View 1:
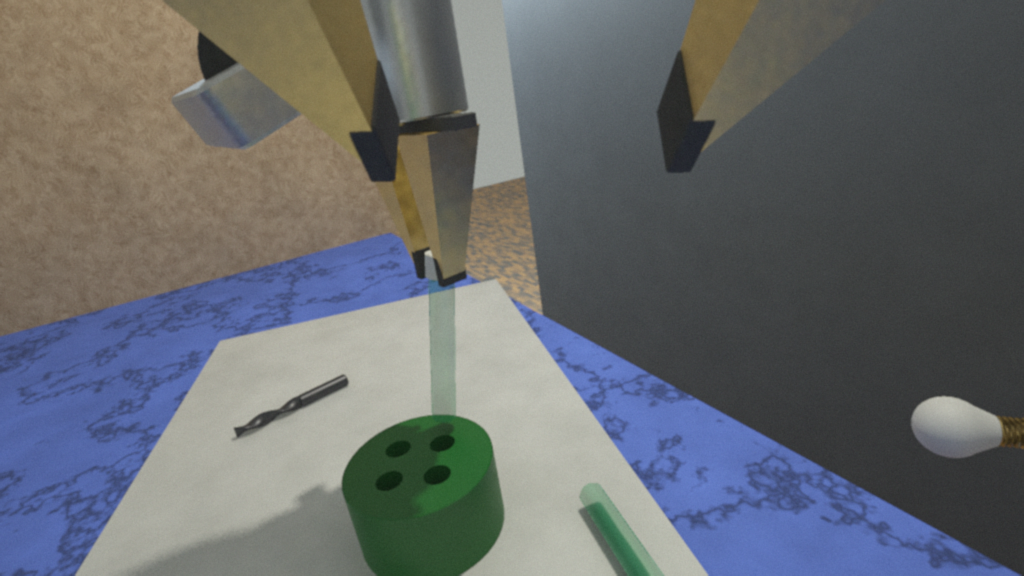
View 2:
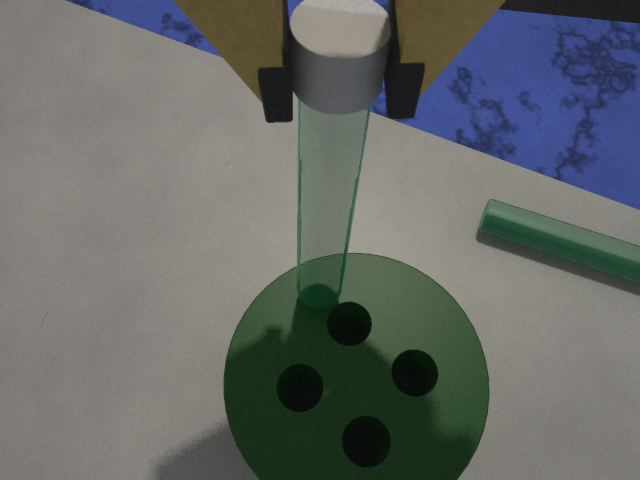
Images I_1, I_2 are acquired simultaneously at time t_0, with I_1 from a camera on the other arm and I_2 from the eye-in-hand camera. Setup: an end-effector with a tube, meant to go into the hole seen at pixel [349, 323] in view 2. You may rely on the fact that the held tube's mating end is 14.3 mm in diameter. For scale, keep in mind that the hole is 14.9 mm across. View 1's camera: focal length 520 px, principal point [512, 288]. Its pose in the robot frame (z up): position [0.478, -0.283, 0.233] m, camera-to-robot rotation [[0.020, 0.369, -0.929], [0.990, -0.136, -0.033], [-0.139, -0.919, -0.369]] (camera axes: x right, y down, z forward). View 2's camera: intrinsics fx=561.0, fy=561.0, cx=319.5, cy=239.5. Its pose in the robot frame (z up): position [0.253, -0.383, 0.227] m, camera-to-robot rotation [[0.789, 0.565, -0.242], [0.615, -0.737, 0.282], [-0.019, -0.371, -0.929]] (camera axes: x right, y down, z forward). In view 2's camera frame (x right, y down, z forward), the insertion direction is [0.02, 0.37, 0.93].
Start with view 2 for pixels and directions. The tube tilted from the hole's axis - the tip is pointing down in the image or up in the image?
Down
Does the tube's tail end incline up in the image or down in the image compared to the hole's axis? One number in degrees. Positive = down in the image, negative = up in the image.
-10
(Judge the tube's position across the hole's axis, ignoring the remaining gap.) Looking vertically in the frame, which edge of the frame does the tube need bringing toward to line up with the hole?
The bottom edge
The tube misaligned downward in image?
No
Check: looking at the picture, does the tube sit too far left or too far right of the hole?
Too far left
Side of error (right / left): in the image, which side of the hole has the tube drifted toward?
Left
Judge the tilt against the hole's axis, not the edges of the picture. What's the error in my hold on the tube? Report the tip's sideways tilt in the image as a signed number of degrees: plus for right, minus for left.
-3°
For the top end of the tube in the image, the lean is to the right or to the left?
right
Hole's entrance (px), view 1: [442, 443]
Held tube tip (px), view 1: [444, 416]
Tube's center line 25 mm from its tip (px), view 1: [443, 379]
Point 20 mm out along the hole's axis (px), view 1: [435, 414]
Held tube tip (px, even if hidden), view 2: [319, 289]
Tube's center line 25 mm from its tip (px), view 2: [322, 249]
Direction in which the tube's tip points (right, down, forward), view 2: [-0.04, 0.52, 0.85]
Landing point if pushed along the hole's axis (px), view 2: [319, 296]
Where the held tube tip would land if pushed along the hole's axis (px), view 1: [446, 428]
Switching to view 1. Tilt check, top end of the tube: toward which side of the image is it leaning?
Right
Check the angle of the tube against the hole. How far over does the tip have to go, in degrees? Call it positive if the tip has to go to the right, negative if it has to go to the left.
+10°
